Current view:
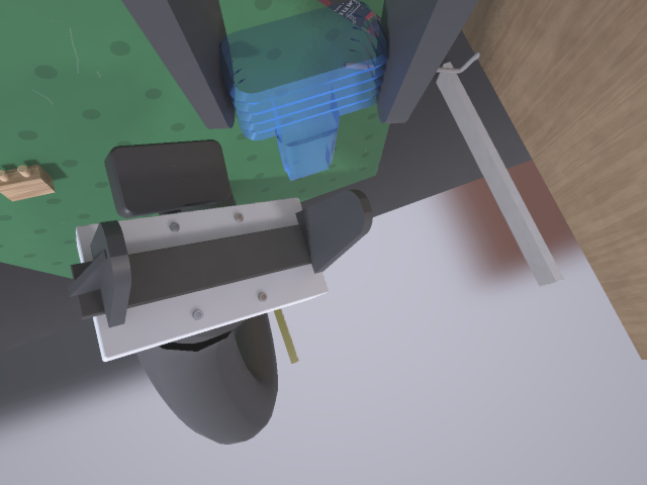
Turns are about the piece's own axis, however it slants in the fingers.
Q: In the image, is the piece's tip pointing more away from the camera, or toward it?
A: away
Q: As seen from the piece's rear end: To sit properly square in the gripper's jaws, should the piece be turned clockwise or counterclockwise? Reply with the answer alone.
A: clockwise
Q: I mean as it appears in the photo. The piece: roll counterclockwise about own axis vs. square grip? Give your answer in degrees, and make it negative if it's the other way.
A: +17.3
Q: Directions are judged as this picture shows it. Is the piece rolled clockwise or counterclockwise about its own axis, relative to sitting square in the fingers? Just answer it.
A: counterclockwise
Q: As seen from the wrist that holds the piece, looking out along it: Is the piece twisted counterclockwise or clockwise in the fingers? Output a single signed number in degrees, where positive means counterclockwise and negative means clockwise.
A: +17.3
